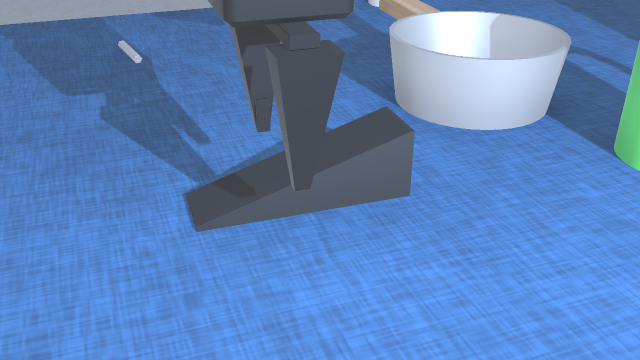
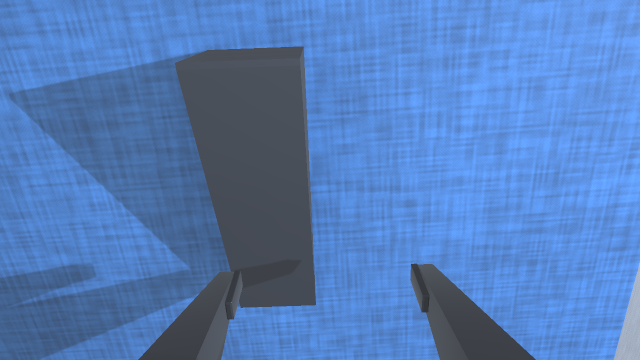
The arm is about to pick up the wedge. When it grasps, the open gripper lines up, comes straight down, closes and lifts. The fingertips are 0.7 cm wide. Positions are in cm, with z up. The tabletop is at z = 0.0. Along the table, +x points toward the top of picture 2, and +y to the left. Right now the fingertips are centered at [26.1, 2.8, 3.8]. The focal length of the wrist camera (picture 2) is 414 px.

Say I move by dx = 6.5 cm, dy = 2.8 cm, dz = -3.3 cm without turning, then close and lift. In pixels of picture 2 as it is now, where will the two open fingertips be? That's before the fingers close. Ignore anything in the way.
[167, 77] and [329, 70]

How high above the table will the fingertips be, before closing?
0.6 cm

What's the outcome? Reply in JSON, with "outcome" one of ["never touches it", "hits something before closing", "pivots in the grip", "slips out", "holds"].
{"outcome": "holds"}

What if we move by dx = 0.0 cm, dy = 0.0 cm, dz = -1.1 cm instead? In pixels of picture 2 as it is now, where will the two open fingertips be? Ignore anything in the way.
[246, 260] and [404, 255]

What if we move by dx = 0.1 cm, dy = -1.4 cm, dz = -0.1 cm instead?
[280, 272] and [447, 266]
